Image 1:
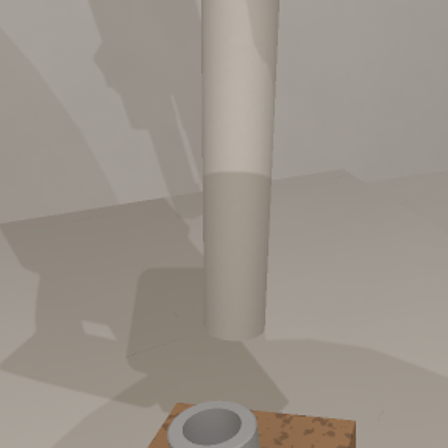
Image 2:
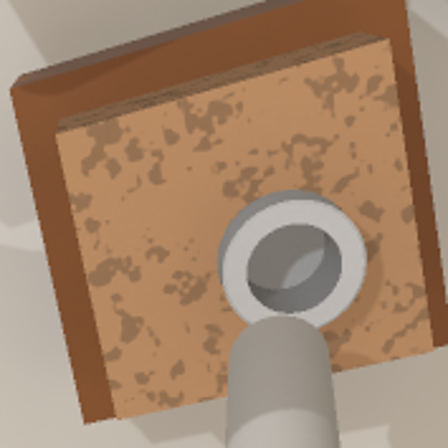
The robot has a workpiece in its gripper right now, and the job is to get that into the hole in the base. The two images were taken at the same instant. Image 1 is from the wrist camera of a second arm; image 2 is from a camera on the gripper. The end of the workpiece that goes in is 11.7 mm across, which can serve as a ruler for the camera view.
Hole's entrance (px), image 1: (212, 426)
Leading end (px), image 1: (234, 326)
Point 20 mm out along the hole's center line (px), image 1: (198, 344)
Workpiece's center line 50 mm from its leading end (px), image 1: (239, 41)
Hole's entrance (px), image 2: (293, 269)
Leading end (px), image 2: (278, 360)
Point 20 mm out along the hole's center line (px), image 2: (313, 299)
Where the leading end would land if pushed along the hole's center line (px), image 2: (262, 324)
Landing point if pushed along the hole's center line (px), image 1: (245, 409)
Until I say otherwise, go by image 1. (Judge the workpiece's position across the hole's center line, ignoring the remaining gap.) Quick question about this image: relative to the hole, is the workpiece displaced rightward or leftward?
It's displaced rightward.
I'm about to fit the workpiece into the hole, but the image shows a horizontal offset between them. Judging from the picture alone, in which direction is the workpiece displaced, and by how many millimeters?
Right, 7.3 mm.
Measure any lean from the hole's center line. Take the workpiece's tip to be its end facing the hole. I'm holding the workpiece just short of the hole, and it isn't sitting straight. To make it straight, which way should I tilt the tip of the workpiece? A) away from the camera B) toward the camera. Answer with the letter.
A
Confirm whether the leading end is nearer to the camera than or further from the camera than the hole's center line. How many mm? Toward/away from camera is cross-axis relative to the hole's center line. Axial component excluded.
Further, 3.8 mm
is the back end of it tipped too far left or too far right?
right
